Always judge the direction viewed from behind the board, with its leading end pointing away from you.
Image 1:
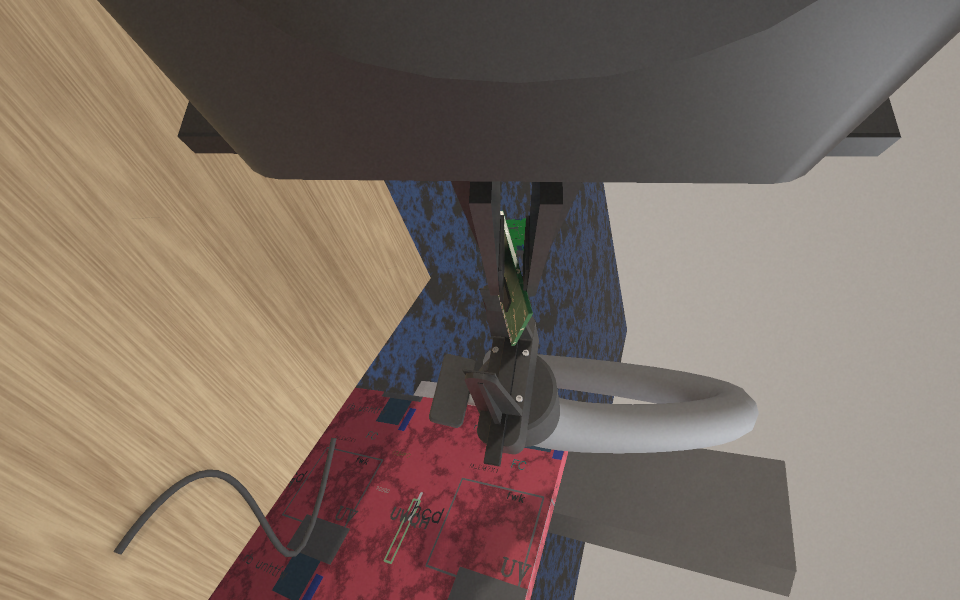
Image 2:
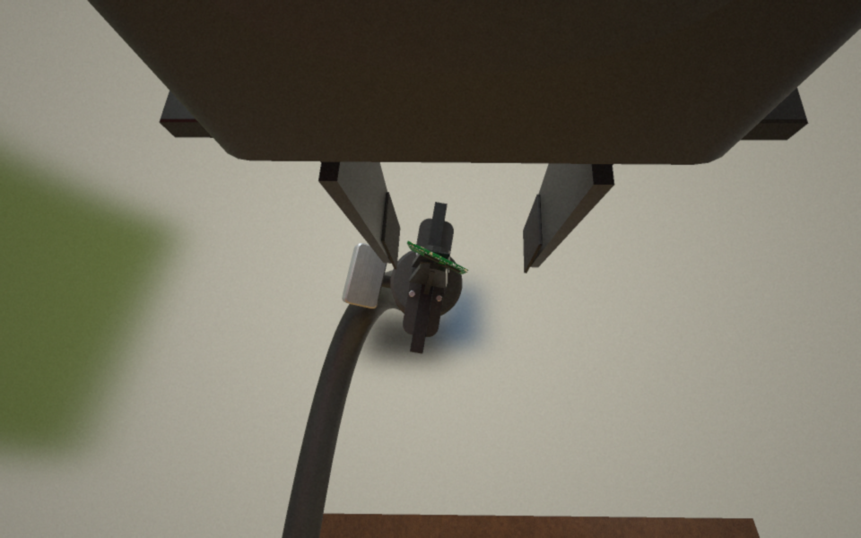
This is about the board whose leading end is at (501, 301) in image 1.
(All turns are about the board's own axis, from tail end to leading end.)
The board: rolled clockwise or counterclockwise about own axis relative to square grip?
Counterclockwise
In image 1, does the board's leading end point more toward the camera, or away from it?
Away
